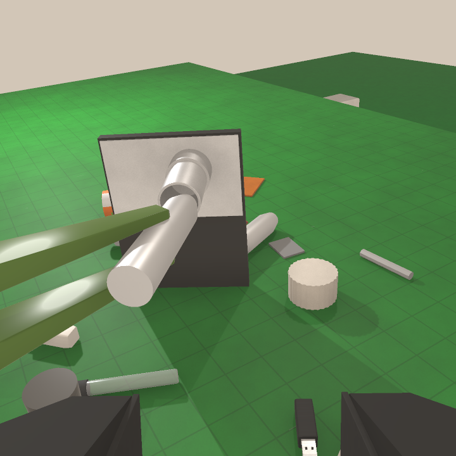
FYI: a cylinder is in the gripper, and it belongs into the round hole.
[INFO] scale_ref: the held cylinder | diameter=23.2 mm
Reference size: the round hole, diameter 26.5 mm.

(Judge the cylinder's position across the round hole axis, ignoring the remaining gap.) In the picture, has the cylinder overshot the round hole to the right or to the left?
It has overshot to the right.

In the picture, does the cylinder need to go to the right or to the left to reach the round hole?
It needs to go to the left.

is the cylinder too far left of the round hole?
no

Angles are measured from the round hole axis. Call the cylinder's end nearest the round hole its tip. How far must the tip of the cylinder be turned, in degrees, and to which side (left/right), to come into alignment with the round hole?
7 degrees, left

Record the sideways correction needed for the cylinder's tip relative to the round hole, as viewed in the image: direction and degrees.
Left, 7°

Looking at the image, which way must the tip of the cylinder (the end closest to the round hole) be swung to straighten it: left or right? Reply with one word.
left

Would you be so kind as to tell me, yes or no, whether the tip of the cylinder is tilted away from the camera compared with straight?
Yes

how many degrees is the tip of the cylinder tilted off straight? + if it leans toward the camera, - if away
-2°

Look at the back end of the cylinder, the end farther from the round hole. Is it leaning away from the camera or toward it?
Toward it

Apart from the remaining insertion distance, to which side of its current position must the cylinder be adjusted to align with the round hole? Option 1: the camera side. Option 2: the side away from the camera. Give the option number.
2

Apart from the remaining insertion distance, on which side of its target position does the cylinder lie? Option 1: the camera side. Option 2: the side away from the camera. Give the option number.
1
